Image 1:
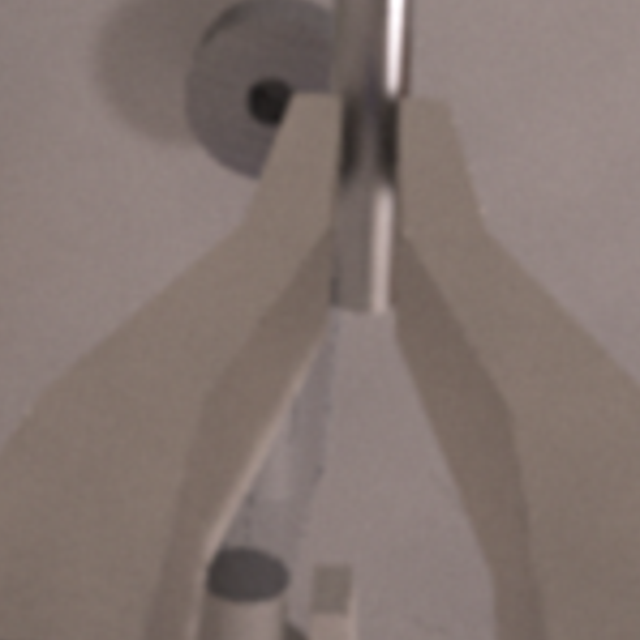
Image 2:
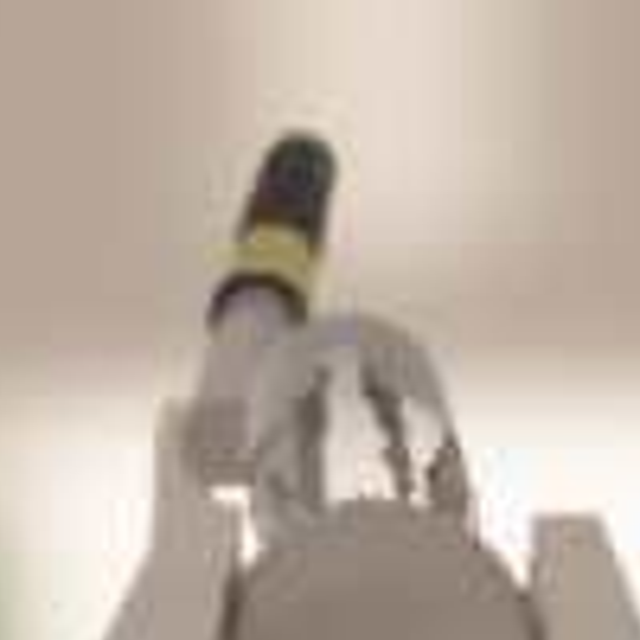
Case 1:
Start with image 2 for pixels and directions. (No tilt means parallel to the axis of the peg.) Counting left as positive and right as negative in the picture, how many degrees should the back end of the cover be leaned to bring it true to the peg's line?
3°
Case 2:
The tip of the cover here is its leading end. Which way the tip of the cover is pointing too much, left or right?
It points too much to the left.
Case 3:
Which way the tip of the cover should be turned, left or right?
It should be turned to the right.
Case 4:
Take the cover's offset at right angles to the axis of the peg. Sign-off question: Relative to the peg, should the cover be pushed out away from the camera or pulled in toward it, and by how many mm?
Out away from the camera, 5 mm
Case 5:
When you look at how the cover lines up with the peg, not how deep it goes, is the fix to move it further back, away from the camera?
Yes
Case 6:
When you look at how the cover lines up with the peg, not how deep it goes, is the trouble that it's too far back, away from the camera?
No
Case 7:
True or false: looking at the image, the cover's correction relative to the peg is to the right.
False
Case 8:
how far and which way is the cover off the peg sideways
9 mm right
